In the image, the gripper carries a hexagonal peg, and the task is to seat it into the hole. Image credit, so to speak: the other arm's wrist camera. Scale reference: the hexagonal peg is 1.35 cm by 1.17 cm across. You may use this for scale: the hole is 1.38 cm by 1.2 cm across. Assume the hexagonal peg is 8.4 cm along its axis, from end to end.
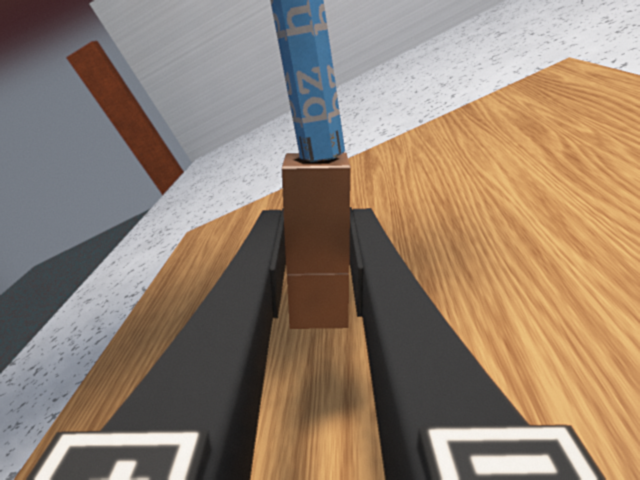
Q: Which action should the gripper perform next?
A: Tilt the hexagonal peg's tail end 9° right, pivoting on its tip. Turn it 3° counterclockwise, as seen from its tail end. Move the hexagonal peg 2.0 mm left and 1.1 mm away from the camera. Then slide it straight in.
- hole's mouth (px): (316, 159)
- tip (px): (322, 156)
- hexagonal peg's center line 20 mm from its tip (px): (310, 84)
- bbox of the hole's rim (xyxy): [293, 154, 338, 164]
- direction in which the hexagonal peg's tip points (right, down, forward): [0.17, 0.90, 0.39]
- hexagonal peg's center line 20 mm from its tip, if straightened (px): (321, 83)
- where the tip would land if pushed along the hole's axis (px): (322, 159)
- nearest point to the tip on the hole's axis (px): (315, 155)
